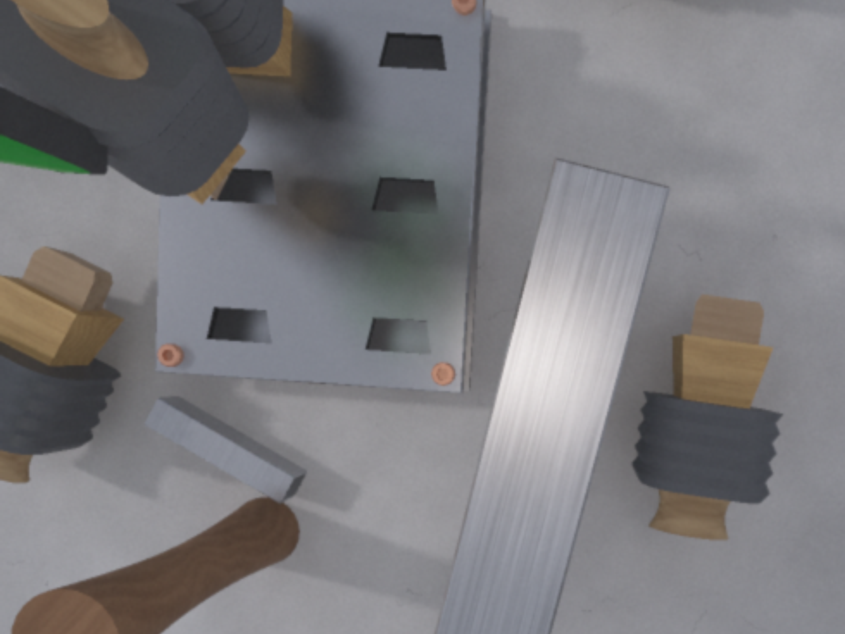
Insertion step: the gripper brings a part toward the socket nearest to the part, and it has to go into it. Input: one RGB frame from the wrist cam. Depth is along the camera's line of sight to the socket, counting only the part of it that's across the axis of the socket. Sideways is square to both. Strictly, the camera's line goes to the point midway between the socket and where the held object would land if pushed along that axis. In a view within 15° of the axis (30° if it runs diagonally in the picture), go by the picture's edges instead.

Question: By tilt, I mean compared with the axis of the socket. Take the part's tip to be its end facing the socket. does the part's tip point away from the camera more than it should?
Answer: yes
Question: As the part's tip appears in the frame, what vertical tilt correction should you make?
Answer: Tip tilted up
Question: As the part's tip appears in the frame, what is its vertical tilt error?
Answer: Tip tilted down
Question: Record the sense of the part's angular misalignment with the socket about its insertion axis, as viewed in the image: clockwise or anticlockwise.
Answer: clockwise
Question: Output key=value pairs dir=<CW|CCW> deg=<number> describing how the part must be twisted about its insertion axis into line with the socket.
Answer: dir=CCW deg=30
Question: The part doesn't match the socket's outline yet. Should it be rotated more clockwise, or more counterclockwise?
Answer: It should be rotated more counterclockwise.
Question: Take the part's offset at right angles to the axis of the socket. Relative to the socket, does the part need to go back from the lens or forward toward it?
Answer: Forward toward the lens, 5.0 mm.
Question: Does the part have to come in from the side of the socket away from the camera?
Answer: Yes
